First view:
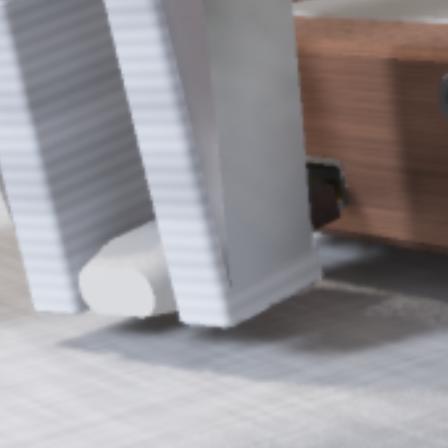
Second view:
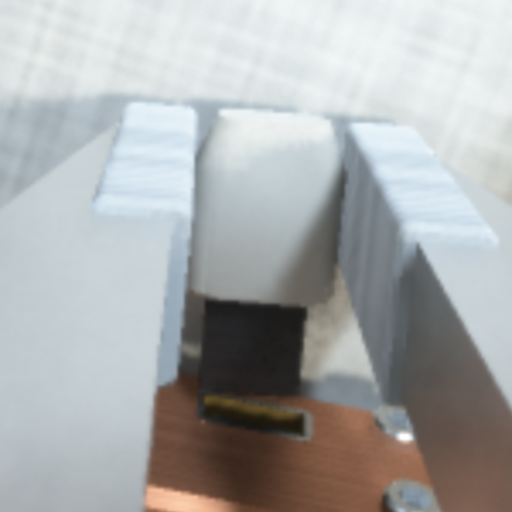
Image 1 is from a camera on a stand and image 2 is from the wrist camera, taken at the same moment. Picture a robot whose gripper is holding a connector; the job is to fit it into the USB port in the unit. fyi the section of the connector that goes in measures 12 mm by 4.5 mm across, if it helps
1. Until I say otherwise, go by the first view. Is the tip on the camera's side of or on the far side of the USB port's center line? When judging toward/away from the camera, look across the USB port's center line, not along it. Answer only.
camera's side

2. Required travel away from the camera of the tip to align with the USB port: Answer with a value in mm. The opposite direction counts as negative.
0.9

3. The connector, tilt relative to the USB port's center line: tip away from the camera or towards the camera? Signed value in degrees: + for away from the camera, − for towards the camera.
4

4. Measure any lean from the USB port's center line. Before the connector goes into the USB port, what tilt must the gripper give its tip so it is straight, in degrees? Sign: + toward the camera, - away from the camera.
+4°

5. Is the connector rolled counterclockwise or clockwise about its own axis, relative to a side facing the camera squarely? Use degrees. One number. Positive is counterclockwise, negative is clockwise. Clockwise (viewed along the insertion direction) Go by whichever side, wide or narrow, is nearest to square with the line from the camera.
-19

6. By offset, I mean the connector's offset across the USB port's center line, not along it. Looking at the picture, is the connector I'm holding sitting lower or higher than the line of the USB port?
lower

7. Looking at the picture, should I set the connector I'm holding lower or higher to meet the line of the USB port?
higher

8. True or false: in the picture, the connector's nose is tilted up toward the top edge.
True

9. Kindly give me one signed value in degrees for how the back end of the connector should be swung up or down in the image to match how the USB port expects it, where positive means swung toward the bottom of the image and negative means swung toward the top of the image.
-7°
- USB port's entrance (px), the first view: (310, 180)
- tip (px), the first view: (304, 199)
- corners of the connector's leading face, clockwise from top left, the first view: (268, 182), (334, 183), (342, 217), (276, 215)
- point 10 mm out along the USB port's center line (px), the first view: (250, 198)
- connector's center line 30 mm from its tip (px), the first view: (134, 282)
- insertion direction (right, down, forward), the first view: [0.78, -0.13, 0.61]
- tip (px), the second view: (247, 386)
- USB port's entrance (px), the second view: (254, 415)
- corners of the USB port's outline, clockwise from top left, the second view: (205, 394), (305, 414), (306, 437), (202, 416)
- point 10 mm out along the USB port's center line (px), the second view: (271, 339)
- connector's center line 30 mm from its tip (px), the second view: (272, 143)
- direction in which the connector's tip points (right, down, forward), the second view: [-0.10, 0.99, 0.09]
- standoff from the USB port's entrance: 2.4 mm
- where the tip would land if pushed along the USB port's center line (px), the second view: (243, 404)
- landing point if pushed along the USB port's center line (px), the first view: (319, 195)

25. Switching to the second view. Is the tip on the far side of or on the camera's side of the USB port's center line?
far side
